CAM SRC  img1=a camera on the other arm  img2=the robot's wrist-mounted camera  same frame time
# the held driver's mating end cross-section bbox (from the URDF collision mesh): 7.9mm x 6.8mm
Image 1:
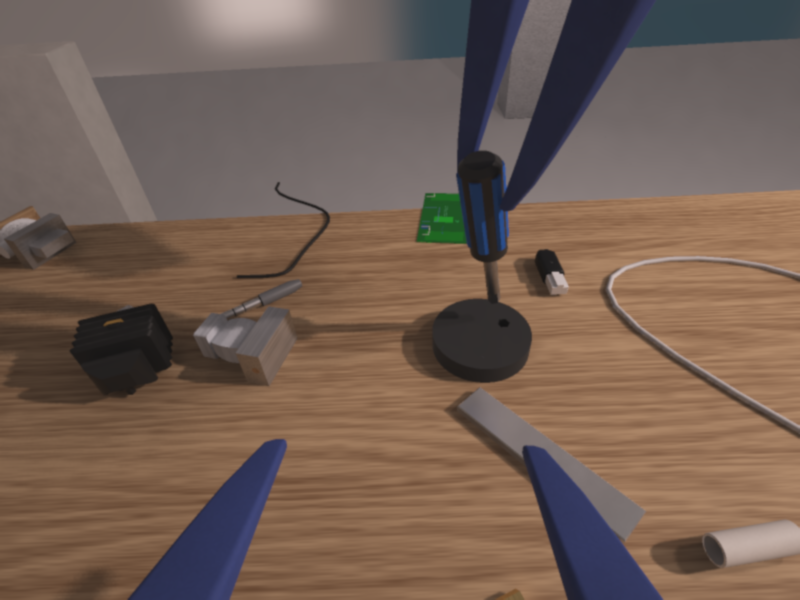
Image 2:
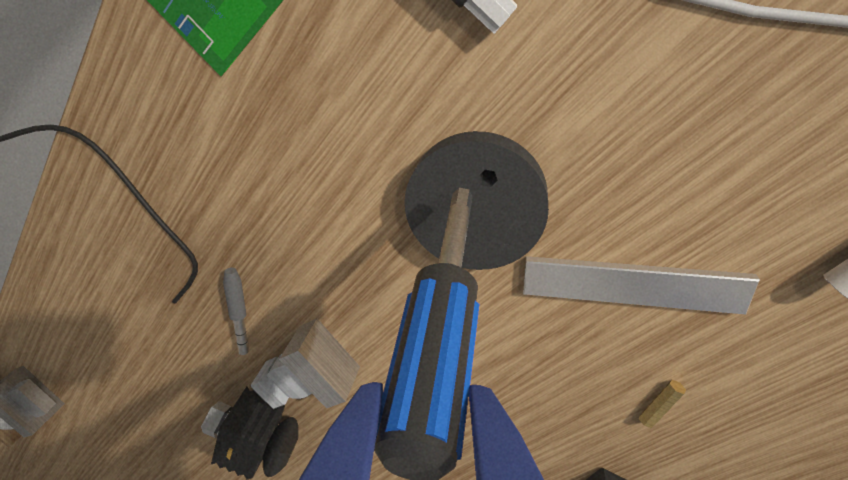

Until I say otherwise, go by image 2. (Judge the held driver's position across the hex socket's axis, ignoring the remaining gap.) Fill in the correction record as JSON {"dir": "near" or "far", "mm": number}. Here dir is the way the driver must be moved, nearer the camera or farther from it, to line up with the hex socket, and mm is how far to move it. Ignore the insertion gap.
{"dir": "near", "mm": 2.3}
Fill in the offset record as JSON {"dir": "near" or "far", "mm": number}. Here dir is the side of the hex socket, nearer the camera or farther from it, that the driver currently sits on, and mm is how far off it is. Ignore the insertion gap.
{"dir": "far", "mm": 2.3}
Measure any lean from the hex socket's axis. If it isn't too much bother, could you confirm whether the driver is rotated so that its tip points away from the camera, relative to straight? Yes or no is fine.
No
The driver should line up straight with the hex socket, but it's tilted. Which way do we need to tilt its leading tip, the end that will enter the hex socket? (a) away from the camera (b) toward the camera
a
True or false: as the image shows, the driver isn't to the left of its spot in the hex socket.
False
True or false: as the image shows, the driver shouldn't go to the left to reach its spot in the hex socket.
True
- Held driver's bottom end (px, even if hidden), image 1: [494, 299]
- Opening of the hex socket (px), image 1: [503, 323]
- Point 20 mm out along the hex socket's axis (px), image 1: [506, 299]
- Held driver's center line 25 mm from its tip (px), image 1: [491, 273]
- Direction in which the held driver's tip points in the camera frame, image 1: [0.22, 0.61, 0.76]
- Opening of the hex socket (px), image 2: [487, 178]
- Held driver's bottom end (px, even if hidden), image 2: [462, 194]
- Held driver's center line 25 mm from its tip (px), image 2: [454, 239]
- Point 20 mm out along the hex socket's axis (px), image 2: [483, 199]
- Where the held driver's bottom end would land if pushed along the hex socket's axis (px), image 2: [467, 178]
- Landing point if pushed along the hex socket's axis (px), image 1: [492, 317]
